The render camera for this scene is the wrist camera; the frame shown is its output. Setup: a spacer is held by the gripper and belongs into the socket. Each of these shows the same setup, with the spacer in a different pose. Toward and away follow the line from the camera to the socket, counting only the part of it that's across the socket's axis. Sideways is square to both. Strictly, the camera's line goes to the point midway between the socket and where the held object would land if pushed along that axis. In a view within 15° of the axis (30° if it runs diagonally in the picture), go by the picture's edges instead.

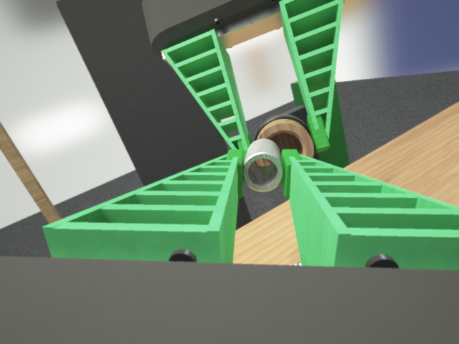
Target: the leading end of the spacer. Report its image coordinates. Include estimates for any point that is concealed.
(263, 155)
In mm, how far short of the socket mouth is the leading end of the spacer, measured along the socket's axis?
Can't tell exactly when looking along the axis: probably 0 to 13 mm. A look from the side would settle it.

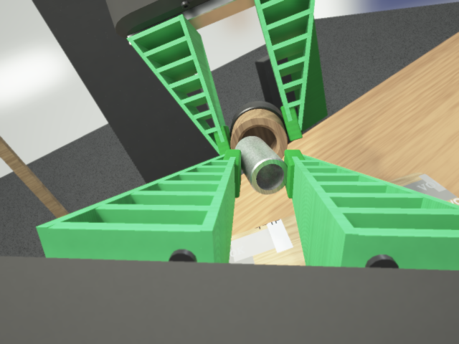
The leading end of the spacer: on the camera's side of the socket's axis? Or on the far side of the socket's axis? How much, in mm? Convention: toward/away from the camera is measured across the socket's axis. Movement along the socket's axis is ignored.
Camera's side, 1.7 mm
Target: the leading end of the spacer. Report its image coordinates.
(250, 152)
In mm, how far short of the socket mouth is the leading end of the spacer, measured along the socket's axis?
13.9 mm

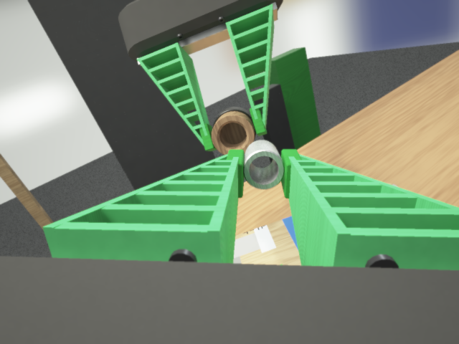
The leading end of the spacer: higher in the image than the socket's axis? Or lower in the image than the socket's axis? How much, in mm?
Higher, 6.1 mm
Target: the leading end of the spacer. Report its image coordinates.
(261, 156)
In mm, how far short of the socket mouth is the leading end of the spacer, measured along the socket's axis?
Can't tell exactly from this far: probably 47 to 70 mm. A closer look would settle it.

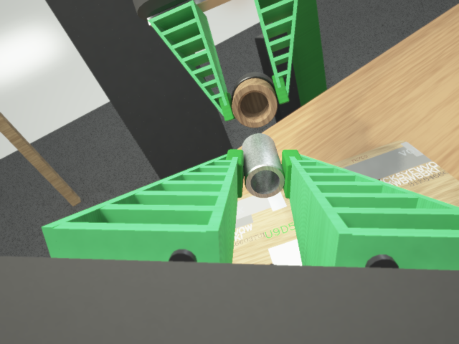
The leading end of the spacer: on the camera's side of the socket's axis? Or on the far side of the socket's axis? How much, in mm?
Camera's side, 0.2 mm
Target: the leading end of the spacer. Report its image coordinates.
(258, 148)
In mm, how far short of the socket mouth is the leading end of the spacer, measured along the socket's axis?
66.3 mm

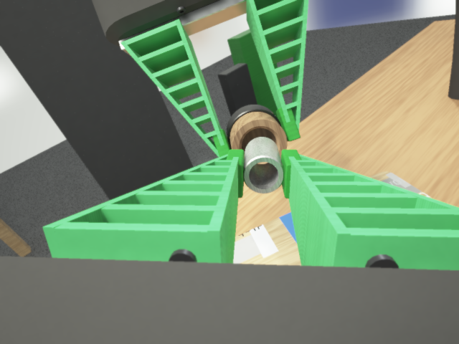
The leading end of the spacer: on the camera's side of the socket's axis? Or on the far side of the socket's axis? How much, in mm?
Camera's side, 2.4 mm
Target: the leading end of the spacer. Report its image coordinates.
(261, 153)
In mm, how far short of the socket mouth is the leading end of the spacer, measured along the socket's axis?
15.5 mm

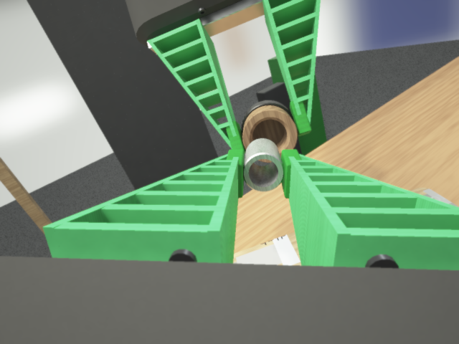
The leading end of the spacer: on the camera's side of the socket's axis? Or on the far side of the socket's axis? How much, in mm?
Far side, 2.9 mm
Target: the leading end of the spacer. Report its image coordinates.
(262, 154)
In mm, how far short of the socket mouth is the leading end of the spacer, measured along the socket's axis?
22.5 mm

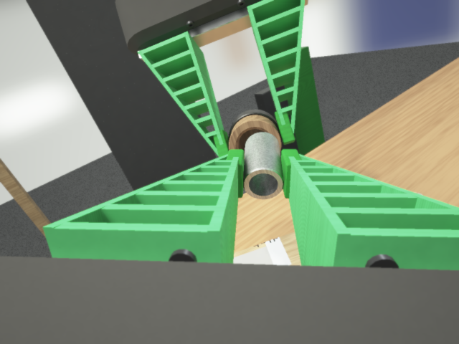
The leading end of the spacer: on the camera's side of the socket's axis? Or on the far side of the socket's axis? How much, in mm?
Camera's side, 7.1 mm
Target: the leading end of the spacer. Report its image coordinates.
(262, 147)
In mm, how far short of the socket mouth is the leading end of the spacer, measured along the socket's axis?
26.7 mm

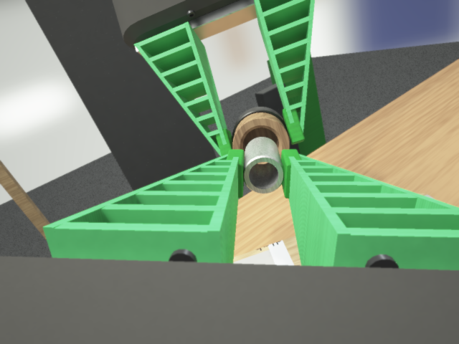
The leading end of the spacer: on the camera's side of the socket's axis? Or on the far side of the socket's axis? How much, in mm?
0.0 mm
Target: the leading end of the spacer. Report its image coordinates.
(261, 153)
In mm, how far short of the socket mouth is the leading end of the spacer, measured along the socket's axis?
13.1 mm
